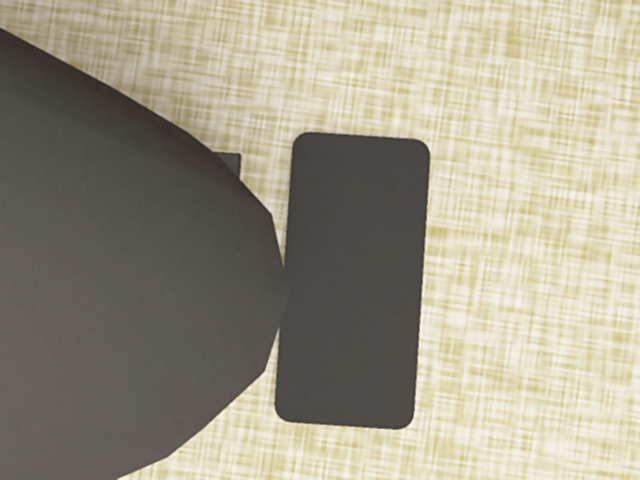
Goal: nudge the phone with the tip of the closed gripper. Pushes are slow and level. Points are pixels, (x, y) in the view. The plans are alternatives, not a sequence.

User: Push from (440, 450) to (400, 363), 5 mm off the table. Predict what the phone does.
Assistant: It slides, and turns clockwise by about 5° (seen from above).

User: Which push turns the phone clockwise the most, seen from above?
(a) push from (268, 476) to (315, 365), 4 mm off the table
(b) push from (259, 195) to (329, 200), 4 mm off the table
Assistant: (b)

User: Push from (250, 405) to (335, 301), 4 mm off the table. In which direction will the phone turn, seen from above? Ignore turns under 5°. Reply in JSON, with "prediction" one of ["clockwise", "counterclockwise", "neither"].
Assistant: {"prediction": "counterclockwise"}

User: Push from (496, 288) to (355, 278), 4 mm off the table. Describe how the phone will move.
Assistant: It slides along with almost no turn.

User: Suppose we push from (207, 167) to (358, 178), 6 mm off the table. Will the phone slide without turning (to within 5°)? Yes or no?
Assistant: No

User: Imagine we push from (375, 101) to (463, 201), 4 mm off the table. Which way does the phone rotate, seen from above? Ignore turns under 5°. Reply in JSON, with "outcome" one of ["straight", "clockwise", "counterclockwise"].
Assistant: {"outcome": "clockwise"}
